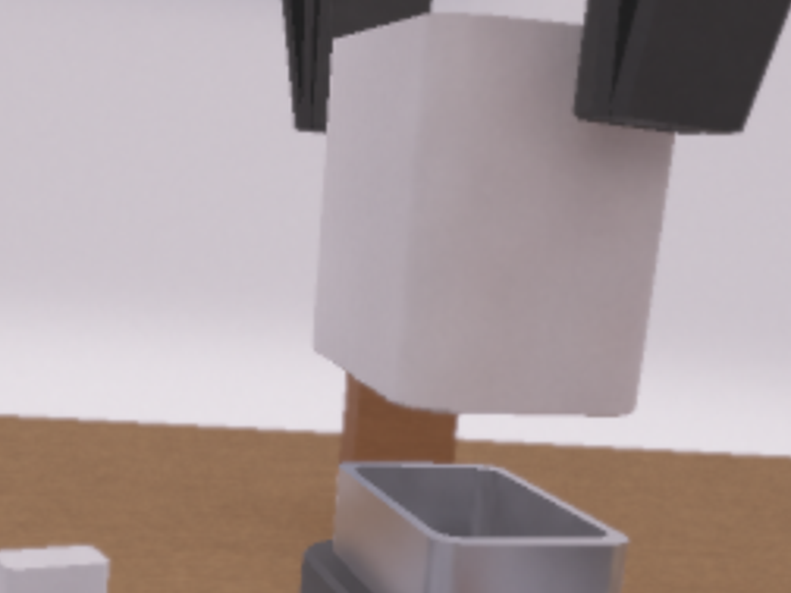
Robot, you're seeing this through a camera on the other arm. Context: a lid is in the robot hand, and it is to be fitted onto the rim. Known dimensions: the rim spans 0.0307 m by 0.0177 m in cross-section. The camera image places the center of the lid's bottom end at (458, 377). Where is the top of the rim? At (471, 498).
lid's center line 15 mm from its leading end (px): (476, 205)
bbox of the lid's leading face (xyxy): [303, 345, 654, 418]
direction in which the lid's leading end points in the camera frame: [-0.07, 0.95, 0.29]
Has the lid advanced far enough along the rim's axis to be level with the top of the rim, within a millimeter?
no
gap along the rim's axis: 0.0108 m
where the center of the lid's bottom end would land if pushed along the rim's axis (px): (446, 494)
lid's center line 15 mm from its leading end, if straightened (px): (476, 205)
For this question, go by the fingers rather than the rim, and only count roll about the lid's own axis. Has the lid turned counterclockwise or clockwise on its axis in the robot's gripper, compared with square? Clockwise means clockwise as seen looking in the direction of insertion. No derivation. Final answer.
clockwise
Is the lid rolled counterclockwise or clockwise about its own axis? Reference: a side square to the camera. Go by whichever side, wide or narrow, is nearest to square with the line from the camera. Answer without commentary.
counterclockwise
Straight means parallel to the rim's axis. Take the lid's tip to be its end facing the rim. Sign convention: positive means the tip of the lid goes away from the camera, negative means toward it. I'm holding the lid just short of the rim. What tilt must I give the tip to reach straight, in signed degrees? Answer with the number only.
-1.7
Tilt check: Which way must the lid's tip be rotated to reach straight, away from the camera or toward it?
The tip must be rotated 1.7° toward the camera.
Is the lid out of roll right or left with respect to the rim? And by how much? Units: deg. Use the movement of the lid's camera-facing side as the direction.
0.9° left
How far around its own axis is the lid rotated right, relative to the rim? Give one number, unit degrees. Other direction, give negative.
-0.9
